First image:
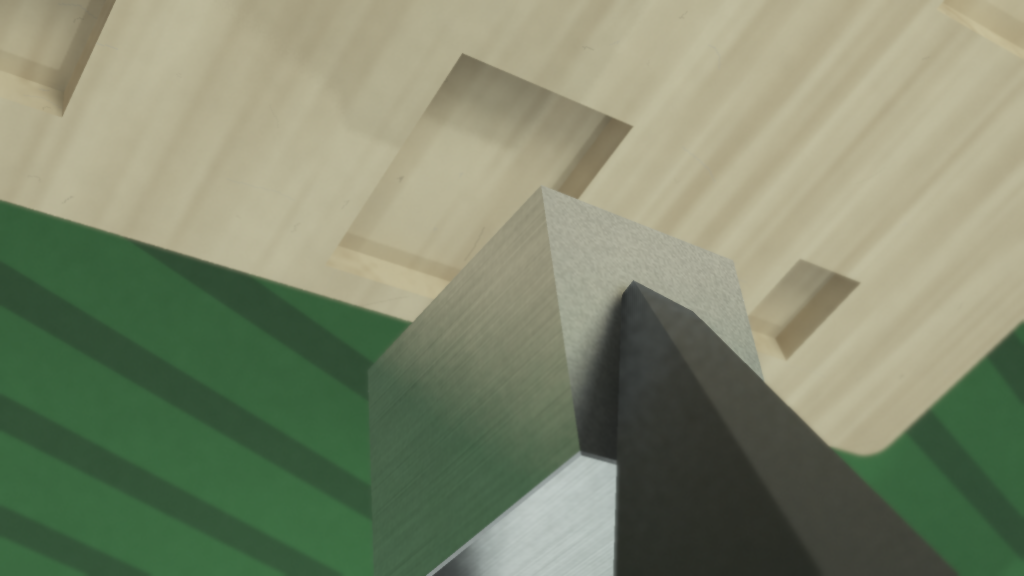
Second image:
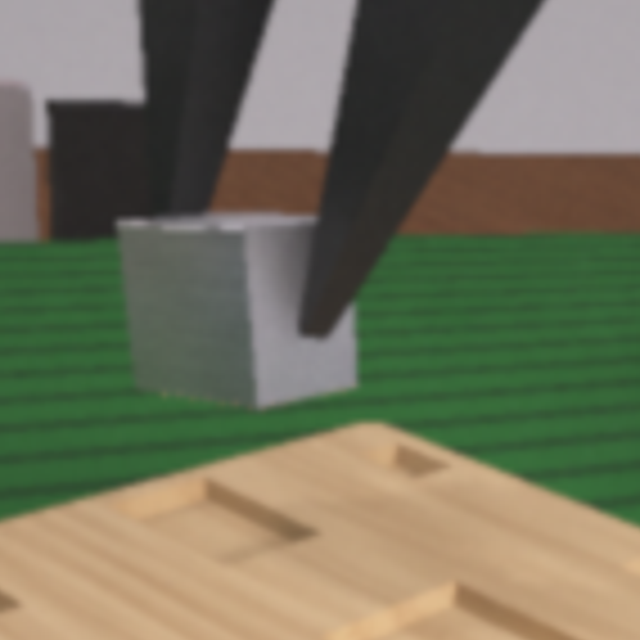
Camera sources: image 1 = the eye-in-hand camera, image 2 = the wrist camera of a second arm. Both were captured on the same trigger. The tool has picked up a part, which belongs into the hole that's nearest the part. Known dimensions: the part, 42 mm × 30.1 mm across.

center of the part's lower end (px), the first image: [543, 315]
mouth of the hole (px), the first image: [476, 196]
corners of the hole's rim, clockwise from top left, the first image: [462, 53], [633, 126], [489, 316], [325, 265]
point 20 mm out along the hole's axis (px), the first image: [502, 282]
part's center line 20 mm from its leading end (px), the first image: [561, 444]
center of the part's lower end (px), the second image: [245, 387]
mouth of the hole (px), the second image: [214, 519]
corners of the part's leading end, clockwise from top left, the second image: [135, 389], [234, 369], [357, 386], [258, 408]
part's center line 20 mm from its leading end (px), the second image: [238, 298]
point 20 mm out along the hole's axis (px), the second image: [216, 441]
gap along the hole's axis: 34.8 mm
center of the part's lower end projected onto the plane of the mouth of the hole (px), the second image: [240, 527]
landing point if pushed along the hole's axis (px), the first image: [492, 158]

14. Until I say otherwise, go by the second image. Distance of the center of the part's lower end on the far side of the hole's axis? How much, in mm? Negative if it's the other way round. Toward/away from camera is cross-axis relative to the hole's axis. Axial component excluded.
-4.4

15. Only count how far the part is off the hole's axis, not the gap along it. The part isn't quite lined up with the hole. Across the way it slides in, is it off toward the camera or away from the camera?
toward

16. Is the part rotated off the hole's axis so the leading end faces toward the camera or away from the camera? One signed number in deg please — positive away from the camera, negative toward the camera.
-9

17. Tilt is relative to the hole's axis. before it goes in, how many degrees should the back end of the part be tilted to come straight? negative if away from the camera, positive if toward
+9°

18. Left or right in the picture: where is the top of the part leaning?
Left

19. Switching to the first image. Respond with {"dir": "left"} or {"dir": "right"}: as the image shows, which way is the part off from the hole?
{"dir": "right"}

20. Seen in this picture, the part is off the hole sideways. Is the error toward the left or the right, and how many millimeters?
Toward the right, 4.1 mm
